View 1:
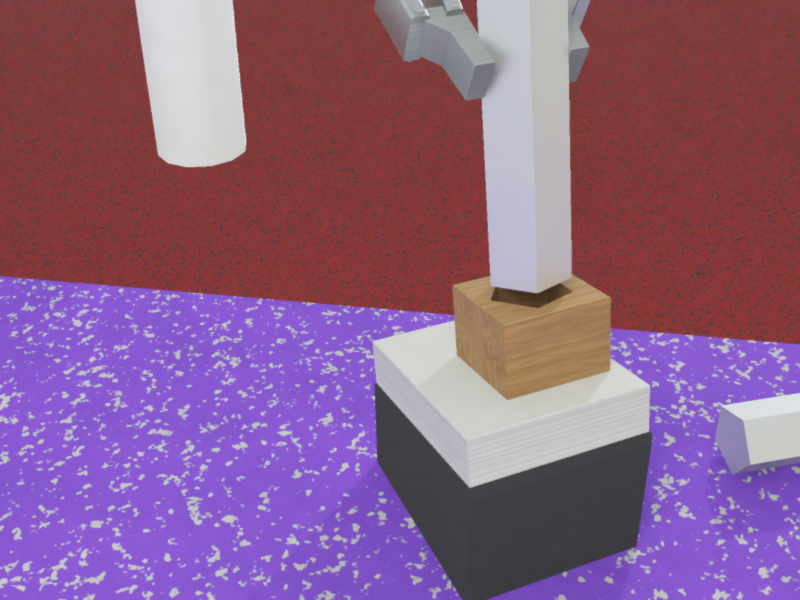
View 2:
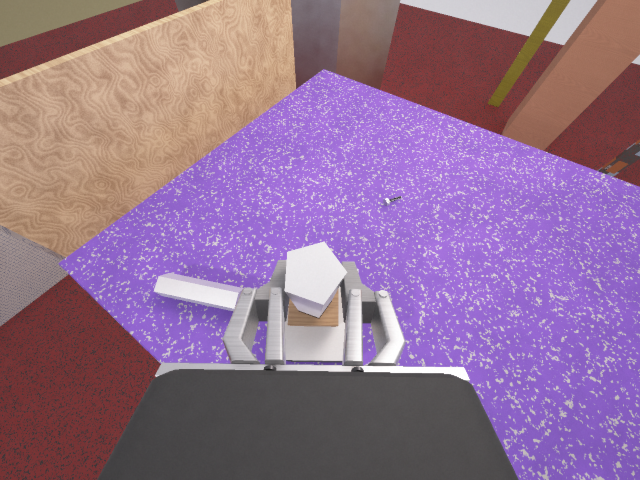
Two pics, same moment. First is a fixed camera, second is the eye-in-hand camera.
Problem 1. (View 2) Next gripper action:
It's lined up and straight, so slide it straight in.

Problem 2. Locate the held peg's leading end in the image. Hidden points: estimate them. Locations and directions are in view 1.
(528, 276)

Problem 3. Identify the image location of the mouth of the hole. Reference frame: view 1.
(529, 290)

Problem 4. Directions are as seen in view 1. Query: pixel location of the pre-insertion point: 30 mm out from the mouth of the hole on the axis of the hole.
(527, 225)

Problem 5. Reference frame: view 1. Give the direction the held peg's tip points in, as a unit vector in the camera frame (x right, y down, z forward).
[0.08, 0.91, 0.40]

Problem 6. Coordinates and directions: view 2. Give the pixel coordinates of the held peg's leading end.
(313, 299)

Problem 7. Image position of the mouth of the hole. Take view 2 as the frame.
(313, 300)

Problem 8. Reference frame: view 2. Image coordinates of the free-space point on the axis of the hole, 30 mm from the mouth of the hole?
(313, 296)

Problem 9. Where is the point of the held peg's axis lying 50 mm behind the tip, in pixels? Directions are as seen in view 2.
(313, 291)

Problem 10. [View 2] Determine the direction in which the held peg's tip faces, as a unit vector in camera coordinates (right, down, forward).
[-0.02, 0.36, 0.93]

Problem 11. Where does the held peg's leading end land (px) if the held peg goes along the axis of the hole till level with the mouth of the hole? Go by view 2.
(313, 300)

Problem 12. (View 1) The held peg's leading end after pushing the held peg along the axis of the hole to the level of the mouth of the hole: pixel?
(529, 290)
